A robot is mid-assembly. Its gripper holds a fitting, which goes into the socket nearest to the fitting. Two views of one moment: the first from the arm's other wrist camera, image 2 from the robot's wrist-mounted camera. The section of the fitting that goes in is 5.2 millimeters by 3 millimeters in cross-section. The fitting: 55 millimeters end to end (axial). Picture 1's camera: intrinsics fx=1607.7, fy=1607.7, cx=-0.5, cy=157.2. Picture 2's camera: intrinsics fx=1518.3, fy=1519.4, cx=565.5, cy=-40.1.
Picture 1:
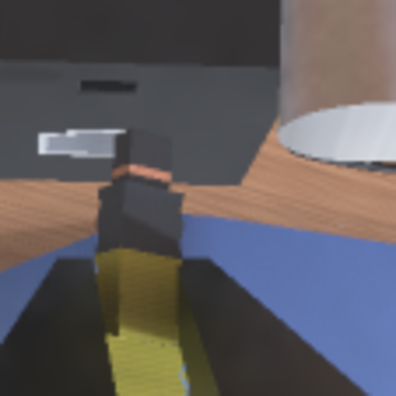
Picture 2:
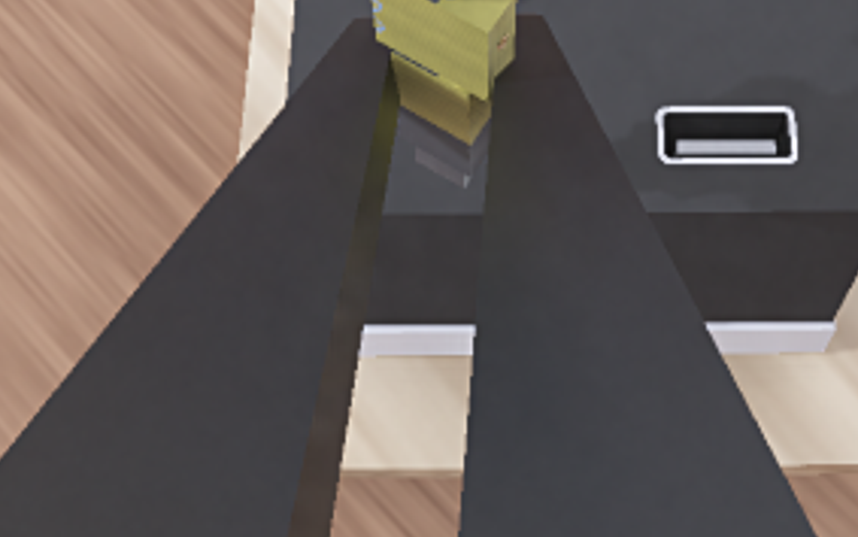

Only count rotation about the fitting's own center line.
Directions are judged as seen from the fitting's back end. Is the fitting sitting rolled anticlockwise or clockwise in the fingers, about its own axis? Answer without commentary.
Clockwise
